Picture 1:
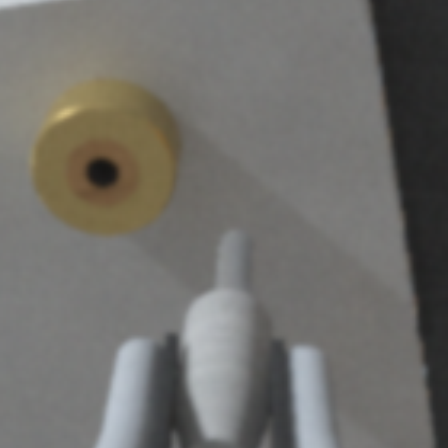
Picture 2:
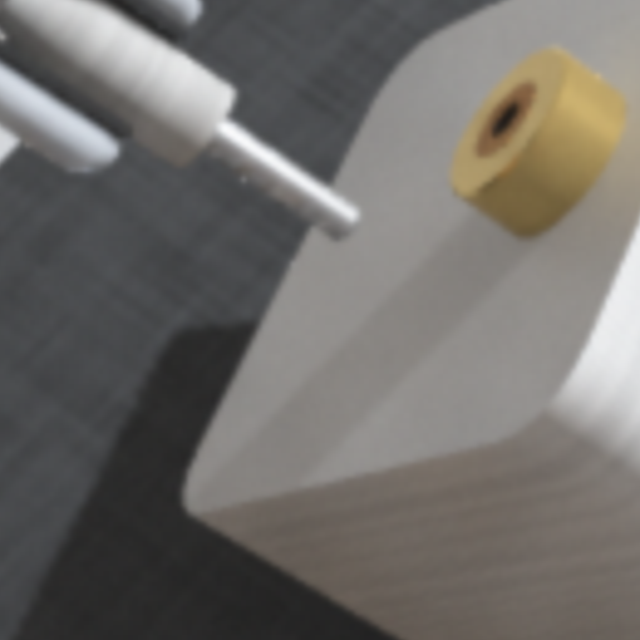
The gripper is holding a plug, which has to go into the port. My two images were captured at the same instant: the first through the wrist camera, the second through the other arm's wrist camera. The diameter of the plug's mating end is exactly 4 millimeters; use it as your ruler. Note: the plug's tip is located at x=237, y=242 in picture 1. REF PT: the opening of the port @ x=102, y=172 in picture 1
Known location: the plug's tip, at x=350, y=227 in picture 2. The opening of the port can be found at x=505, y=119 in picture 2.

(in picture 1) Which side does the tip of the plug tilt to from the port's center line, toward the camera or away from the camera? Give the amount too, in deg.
Toward, 1°
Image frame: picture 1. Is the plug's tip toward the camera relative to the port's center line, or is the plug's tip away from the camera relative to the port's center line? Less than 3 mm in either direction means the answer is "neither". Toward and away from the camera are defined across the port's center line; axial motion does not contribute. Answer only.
neither
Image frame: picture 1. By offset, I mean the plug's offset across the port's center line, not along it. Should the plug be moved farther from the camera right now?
No
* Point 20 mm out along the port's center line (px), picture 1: x=78, y=254
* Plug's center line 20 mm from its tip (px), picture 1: x=228, y=337
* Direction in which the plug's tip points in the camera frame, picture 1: [0.12, -0.37, 0.92]
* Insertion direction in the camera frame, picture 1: [0.12, -0.36, 0.93]
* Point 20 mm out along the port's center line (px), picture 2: x=350, y=7
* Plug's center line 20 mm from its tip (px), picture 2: x=187, y=116
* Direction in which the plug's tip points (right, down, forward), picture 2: [0.73, 0.55, 0.41]
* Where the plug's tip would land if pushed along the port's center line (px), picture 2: x=404, y=263
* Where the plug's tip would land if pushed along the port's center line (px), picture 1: x=239, y=214
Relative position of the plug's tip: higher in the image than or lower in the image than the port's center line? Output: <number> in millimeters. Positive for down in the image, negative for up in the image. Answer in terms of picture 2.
17.9
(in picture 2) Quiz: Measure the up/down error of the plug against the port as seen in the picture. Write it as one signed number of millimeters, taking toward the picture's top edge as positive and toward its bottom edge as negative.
-17.9 mm
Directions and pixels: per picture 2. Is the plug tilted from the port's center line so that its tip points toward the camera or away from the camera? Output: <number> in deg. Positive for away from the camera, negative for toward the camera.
-1
